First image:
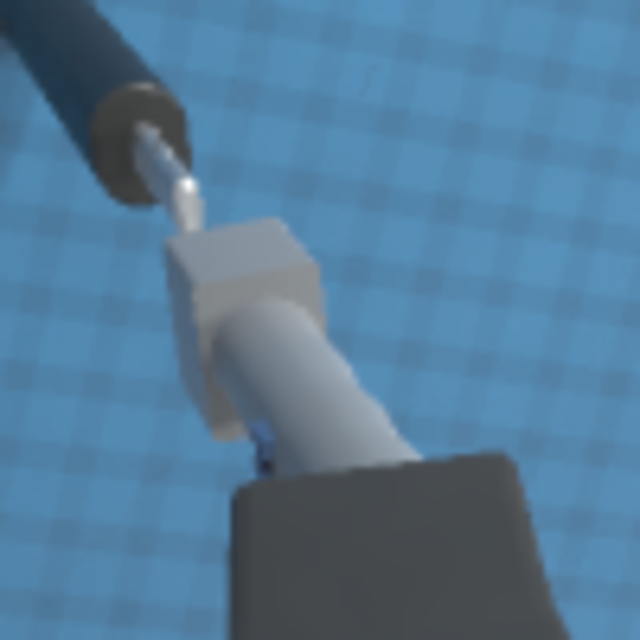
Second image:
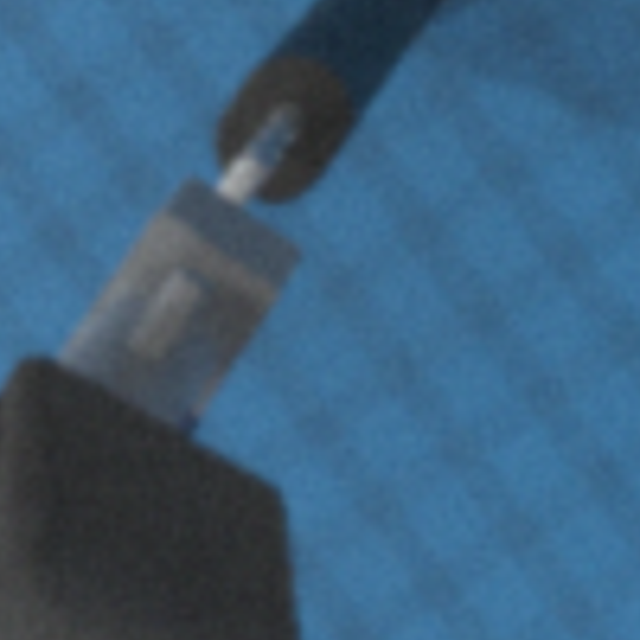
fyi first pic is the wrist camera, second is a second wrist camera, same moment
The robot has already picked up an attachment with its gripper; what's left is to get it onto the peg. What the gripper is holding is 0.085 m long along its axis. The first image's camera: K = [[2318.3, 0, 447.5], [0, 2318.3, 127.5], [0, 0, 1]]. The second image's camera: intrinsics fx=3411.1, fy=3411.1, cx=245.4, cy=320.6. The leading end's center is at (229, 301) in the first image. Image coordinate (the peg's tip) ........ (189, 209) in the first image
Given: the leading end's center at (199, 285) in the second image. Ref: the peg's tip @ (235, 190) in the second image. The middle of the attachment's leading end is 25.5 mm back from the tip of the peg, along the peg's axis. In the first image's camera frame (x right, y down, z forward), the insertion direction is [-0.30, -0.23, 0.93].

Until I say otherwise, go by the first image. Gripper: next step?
Move the attachment 1.9 mm right. Then guide it straight on.
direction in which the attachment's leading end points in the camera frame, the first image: [-0.30, -0.24, 0.93]
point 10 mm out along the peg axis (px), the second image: (212, 219)
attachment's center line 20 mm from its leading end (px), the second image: (145, 360)
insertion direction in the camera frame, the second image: [0.15, -0.24, 0.96]
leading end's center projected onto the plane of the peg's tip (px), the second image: (257, 205)
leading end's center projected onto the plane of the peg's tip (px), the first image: (167, 214)
